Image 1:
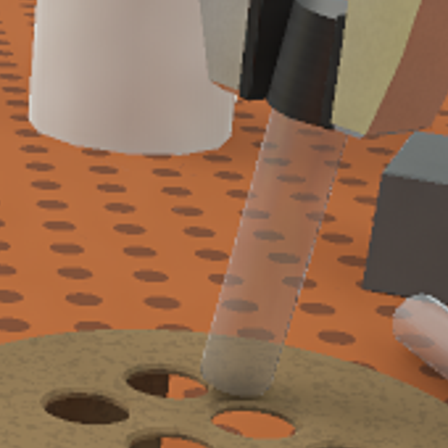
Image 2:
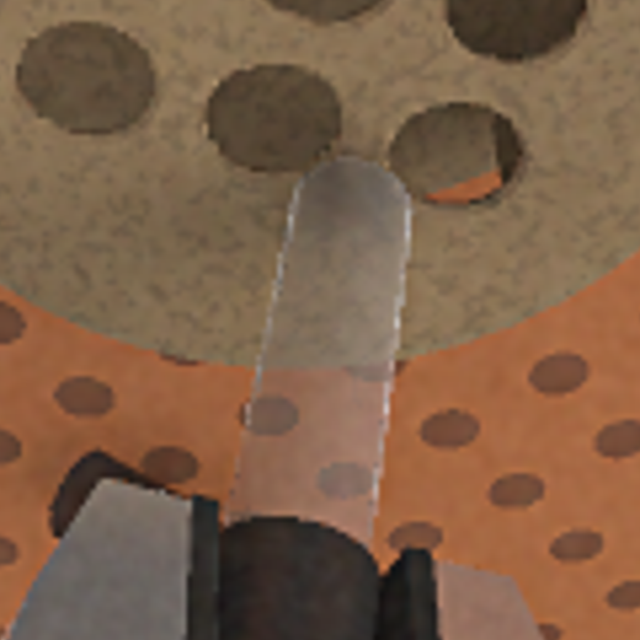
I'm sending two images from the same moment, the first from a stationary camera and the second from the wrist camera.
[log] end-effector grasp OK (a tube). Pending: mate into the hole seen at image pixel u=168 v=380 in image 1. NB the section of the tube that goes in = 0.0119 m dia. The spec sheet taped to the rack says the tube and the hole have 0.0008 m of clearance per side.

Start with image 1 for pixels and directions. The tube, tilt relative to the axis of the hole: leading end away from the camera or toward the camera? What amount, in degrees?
3° away
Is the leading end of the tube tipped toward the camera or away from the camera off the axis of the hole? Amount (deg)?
3° away
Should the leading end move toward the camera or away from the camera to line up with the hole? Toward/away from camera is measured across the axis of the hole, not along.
away
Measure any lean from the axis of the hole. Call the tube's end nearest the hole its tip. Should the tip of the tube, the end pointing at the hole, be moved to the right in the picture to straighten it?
Yes
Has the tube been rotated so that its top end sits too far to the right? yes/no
yes
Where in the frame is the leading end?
(234, 380)
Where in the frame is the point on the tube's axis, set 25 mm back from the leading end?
(276, 236)
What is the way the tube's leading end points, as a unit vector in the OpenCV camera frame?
[-0.19, 0.82, 0.54]
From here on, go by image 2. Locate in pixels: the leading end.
(353, 200)
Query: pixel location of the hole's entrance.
(455, 161)
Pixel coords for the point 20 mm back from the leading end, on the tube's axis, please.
(329, 346)
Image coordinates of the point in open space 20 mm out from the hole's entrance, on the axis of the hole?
(474, 303)
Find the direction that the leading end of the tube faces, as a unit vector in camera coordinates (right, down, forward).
[0.14, -0.53, 0.84]
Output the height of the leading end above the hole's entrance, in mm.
1.8
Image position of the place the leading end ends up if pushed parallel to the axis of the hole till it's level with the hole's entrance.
(352, 189)
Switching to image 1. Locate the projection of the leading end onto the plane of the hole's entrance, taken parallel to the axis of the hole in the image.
(232, 390)
